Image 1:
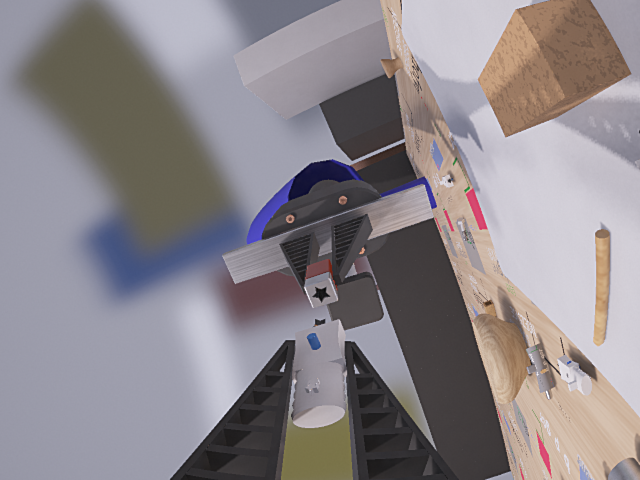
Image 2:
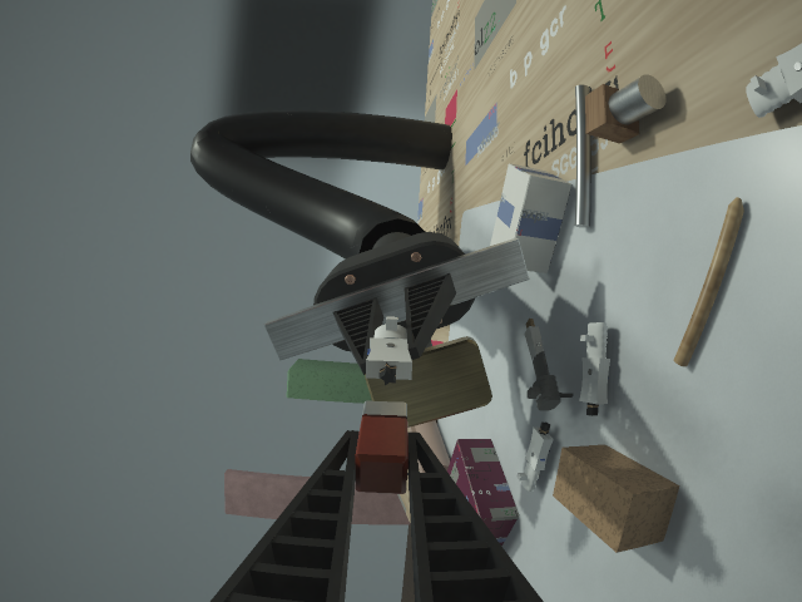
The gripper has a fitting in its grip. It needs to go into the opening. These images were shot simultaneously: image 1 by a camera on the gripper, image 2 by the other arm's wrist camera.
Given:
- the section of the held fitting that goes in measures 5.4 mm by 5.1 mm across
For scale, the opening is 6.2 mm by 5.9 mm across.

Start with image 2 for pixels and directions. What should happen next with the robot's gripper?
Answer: It's lined up and straight, so push it straight in.
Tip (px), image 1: (320, 324)
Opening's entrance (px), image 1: (321, 293)
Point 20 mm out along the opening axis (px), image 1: (320, 319)
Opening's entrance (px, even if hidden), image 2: (385, 418)
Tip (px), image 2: (388, 378)
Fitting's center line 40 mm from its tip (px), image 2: (391, 333)
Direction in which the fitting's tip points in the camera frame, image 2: [-0.01, 0.27, -0.96]
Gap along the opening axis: 0.0238 m
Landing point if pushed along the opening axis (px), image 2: (385, 418)
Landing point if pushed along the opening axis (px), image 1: (321, 293)
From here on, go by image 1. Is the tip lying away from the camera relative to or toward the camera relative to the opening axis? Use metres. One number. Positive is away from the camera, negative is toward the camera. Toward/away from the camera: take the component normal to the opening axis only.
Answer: -0.0001
